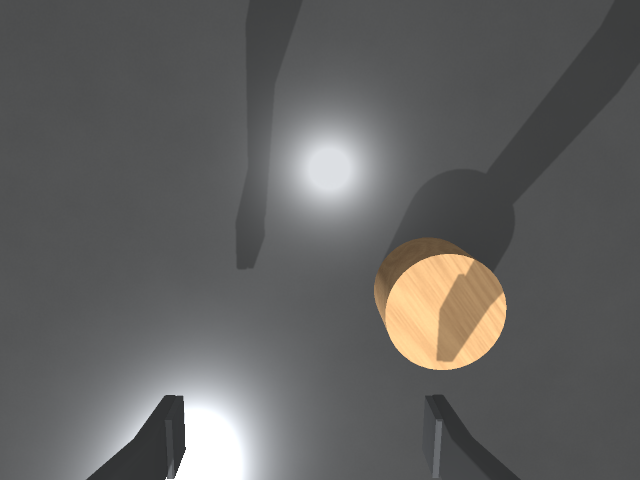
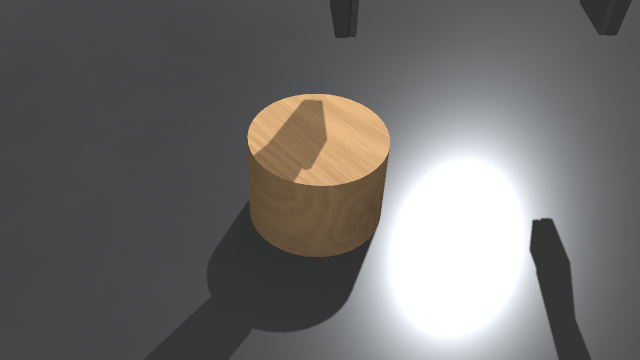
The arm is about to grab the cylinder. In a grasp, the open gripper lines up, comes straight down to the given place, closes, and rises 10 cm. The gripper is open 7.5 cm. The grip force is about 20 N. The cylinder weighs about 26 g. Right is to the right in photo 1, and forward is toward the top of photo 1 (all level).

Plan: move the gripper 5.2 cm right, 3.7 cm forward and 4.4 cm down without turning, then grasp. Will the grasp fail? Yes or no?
No

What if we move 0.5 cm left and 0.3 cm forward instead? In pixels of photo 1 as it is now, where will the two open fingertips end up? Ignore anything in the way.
(166, 413) and (406, 412)

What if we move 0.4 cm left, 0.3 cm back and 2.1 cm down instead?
(189, 398) and (399, 397)

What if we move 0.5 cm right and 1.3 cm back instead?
(203, 458) and (436, 457)
